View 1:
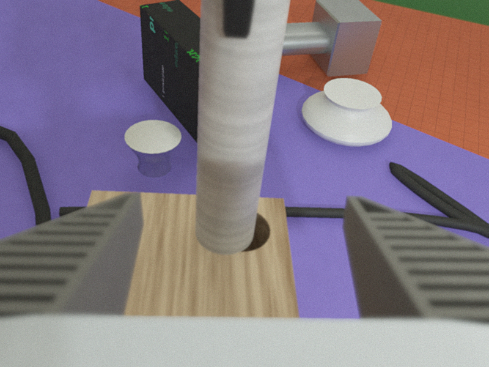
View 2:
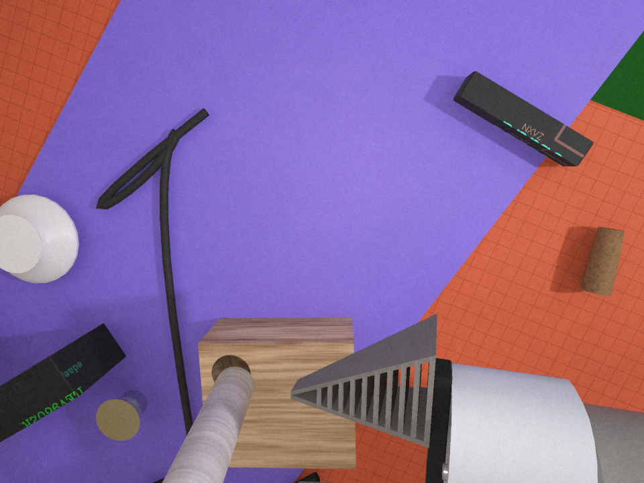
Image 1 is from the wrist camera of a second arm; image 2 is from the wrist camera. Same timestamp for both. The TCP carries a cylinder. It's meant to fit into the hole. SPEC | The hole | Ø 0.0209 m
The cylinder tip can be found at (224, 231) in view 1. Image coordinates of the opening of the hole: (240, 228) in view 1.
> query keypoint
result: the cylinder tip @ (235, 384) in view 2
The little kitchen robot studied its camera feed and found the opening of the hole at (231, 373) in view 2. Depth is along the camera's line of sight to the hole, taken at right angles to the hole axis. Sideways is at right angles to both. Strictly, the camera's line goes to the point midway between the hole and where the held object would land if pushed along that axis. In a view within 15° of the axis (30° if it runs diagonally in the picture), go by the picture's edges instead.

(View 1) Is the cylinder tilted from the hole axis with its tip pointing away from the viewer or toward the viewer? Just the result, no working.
away
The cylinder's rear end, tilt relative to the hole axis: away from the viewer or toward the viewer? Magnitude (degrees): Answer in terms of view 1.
3° toward
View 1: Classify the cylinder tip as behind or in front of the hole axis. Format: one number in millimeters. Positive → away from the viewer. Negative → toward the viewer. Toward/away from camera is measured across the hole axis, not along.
-2.6
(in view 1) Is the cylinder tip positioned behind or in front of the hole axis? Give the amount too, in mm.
2.6 mm in front
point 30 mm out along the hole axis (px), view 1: (248, 163)
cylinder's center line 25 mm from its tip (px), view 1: (229, 179)
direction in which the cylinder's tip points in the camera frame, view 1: [-0.09, 0.71, 0.70]
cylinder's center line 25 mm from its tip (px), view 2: (223, 411)
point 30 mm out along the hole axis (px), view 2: (213, 405)
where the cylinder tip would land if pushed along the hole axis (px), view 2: (235, 384)
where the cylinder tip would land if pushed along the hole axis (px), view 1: (224, 232)
